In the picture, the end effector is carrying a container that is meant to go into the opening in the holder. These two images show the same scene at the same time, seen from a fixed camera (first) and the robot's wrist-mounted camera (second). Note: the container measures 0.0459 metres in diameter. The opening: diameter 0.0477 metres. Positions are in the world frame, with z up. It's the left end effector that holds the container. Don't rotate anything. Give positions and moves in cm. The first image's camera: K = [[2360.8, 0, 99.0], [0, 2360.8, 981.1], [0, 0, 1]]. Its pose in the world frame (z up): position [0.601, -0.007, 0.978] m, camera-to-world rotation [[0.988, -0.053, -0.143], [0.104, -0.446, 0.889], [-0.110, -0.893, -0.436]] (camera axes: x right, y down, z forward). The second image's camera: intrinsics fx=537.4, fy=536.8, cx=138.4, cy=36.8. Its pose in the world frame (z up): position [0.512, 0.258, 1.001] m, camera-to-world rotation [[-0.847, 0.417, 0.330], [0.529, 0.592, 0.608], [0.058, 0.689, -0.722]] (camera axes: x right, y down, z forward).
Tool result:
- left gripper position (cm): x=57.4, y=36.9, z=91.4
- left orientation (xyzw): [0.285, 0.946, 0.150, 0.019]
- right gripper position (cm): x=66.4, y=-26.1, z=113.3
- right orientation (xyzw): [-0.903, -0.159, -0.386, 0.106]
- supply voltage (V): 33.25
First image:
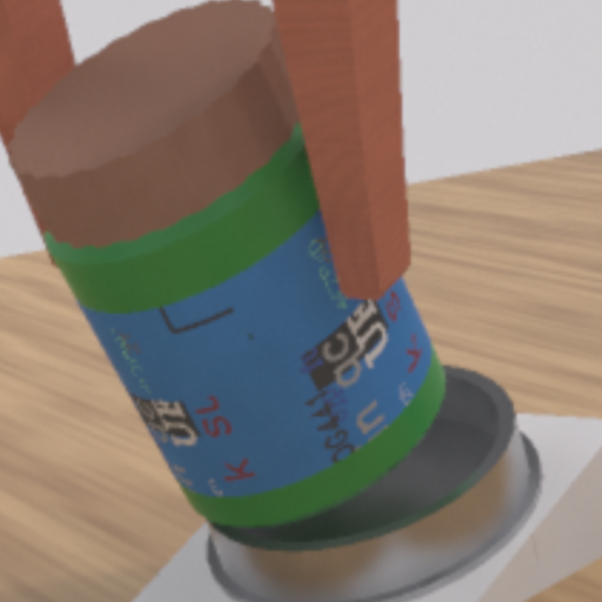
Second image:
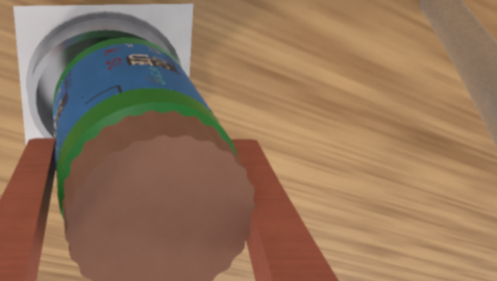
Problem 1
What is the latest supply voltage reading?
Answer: 33.25 V
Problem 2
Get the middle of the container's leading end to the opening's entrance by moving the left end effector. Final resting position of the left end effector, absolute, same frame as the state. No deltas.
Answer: x=58.0, y=36.8, z=91.2
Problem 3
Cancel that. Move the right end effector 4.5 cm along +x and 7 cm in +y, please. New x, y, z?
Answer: x=70.9, y=-19.1, z=113.3
